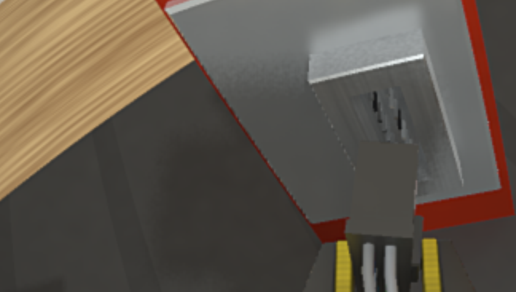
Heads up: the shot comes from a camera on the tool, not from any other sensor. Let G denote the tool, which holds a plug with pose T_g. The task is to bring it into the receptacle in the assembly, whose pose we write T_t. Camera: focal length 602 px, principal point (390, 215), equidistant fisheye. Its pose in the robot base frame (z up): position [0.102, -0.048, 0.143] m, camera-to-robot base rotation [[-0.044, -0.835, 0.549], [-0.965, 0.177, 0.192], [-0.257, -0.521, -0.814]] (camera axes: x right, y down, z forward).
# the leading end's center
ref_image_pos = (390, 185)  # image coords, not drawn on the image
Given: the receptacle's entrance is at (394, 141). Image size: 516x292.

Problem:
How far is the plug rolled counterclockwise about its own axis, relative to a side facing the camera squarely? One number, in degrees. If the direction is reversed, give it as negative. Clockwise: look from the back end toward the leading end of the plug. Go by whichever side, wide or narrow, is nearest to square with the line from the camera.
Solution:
3

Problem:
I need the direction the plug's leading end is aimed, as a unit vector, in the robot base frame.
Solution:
[0.98, -0.17, 0.10]

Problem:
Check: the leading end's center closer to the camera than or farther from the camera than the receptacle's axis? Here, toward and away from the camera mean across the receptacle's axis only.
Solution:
Closer

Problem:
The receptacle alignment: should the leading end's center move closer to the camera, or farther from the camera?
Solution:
Farther

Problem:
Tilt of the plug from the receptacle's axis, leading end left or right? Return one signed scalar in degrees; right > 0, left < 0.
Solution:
8

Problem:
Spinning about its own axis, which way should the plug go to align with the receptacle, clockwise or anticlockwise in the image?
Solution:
It should go anticlockwise.

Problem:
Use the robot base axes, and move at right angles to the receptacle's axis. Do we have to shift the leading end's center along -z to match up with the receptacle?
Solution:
Yes

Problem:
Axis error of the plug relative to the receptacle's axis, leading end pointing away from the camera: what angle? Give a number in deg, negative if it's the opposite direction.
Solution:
-8

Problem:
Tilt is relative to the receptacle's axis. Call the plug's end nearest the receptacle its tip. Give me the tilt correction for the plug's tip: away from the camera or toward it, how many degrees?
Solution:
Away from the camera, 8°

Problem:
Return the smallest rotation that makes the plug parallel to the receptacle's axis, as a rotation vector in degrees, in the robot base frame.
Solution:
[0, 6, 10]

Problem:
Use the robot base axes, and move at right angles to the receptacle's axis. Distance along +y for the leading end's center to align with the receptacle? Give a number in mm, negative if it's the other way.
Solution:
0.1

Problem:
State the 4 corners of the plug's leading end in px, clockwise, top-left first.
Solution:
(359, 139), (418, 143), (414, 221), (368, 218)

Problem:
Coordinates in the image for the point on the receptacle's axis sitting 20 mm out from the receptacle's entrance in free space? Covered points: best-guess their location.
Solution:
(400, 233)

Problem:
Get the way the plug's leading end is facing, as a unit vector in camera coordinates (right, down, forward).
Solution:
[0.09, -0.90, 0.42]

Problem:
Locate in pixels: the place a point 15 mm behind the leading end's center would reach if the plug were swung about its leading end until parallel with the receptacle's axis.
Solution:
(394, 266)

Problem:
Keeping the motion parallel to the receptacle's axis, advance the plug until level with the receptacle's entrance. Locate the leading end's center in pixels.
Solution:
(387, 120)
